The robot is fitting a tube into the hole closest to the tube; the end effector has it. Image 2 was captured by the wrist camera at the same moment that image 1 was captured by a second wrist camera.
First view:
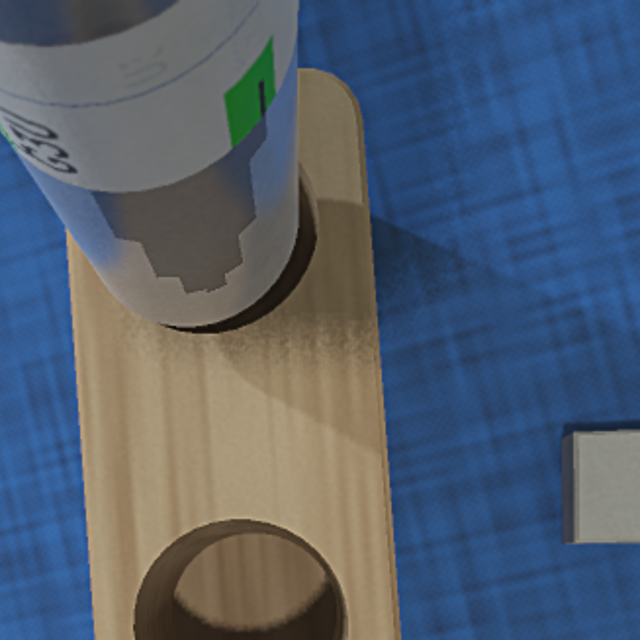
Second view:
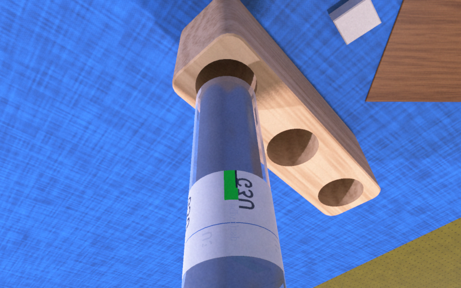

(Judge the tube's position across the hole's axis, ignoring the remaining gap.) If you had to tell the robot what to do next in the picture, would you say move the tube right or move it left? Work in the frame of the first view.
I'd say move it right.
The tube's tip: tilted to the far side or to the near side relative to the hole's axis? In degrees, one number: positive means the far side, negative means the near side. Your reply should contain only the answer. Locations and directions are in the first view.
0
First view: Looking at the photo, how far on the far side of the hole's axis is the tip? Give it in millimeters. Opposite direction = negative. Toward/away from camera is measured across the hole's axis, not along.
-1.1
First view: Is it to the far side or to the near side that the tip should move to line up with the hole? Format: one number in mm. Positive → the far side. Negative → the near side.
1.1
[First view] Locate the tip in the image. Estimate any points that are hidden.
(192, 225)
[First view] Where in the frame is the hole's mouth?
(209, 229)
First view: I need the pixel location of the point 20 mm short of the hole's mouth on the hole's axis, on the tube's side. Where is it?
(196, 178)
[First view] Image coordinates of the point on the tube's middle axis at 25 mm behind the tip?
(170, 155)
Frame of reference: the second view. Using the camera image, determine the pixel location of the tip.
(226, 101)
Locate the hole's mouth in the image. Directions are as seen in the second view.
(226, 87)
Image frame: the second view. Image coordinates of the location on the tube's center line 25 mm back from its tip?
(227, 138)
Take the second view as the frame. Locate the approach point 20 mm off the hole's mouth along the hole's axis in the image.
(227, 113)
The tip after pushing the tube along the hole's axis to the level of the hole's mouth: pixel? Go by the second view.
(225, 91)
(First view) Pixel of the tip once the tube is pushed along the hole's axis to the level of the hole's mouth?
(197, 242)
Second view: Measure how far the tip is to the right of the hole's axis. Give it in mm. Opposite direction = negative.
-0.4
